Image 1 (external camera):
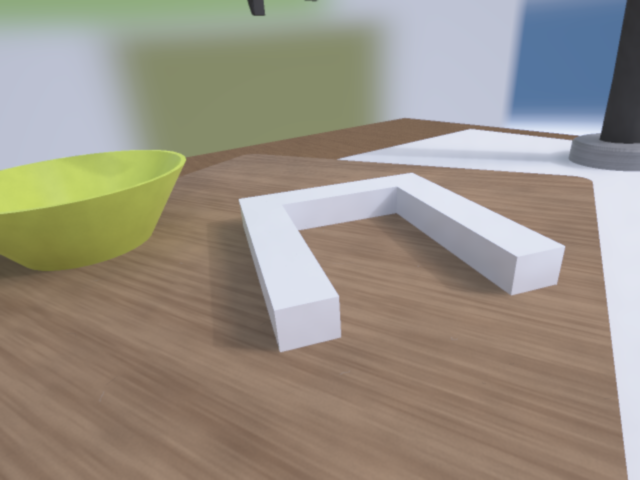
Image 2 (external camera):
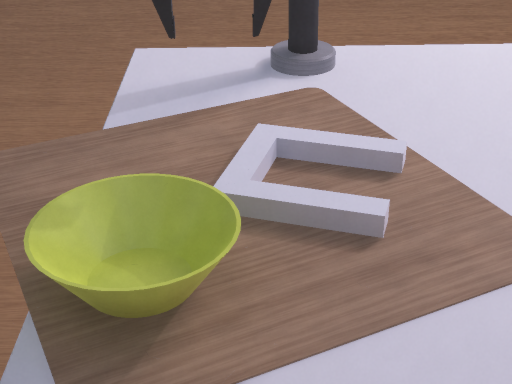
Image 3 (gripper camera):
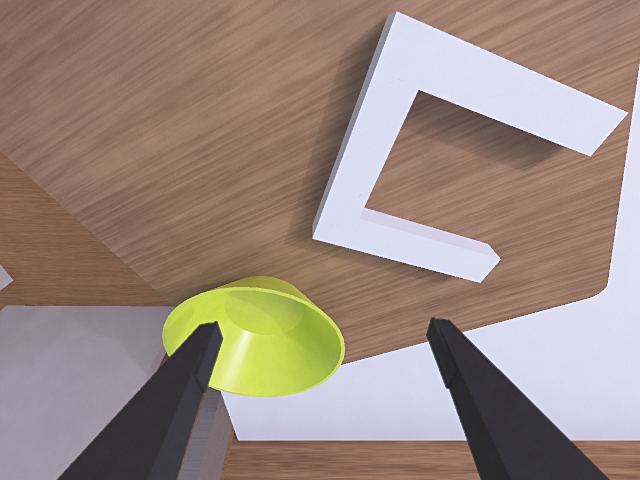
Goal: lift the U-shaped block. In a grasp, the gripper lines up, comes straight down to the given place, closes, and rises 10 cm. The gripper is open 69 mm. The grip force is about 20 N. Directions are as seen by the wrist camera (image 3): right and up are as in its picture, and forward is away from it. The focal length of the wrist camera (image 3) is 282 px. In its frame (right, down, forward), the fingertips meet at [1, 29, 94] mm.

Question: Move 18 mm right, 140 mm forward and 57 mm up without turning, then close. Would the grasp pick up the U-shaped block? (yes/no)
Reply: yes
